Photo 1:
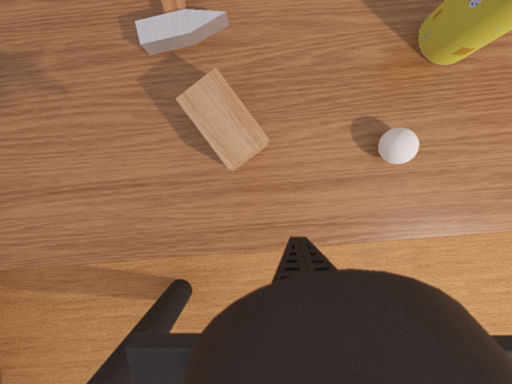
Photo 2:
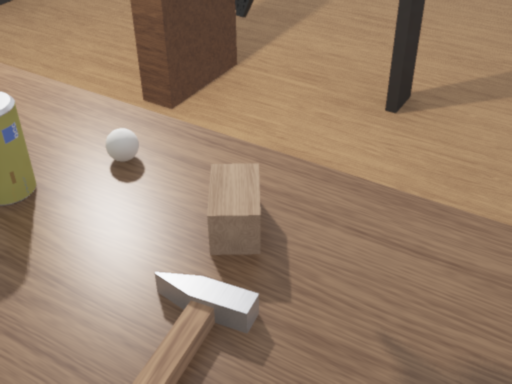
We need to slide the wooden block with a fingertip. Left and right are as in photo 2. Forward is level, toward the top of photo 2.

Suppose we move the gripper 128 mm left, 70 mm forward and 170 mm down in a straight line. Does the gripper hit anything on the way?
No.
